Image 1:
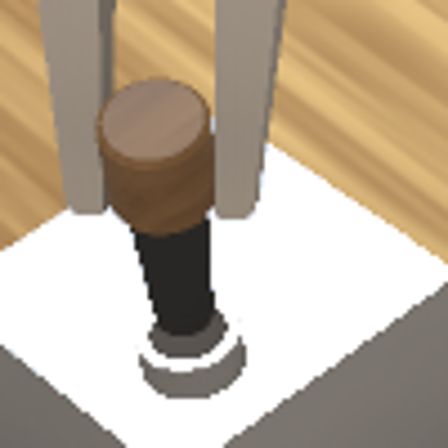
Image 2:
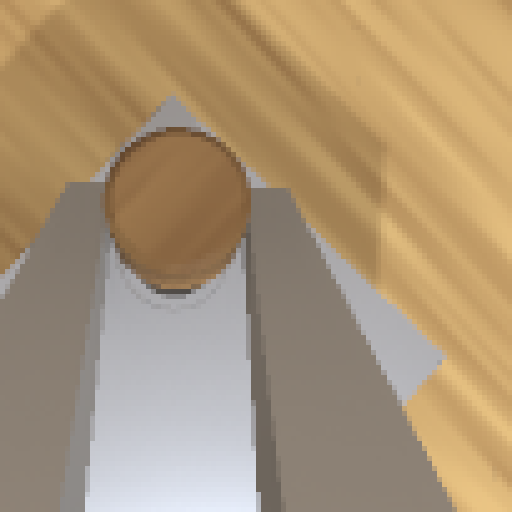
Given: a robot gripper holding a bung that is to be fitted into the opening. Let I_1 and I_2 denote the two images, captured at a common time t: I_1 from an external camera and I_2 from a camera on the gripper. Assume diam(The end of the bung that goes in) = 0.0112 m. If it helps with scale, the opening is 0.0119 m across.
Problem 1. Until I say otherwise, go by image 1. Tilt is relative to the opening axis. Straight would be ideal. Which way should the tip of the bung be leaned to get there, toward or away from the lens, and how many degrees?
Toward the lens, 11°
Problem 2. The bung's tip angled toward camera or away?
away
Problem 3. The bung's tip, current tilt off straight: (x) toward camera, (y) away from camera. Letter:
y
